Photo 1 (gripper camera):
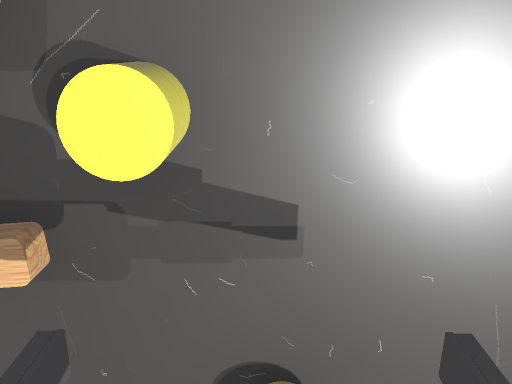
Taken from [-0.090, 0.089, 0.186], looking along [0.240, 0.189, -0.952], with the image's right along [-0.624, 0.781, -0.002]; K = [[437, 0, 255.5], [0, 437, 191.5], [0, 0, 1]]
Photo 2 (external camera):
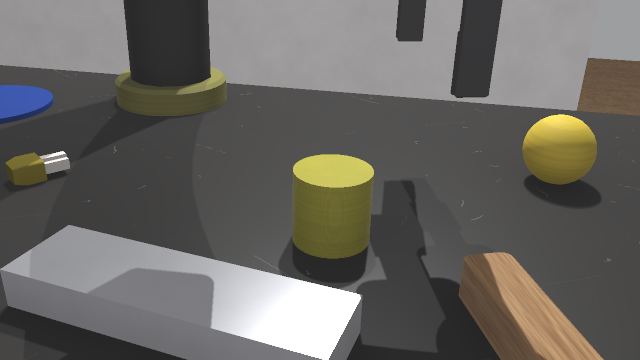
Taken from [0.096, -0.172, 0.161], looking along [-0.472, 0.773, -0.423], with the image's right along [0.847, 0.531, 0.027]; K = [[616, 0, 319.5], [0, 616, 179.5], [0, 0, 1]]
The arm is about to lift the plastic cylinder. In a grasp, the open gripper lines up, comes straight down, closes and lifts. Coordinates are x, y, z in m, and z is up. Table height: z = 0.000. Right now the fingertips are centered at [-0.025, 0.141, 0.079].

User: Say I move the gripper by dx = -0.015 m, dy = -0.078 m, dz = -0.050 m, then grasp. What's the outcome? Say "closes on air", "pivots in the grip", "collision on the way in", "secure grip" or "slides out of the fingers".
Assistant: secure grip
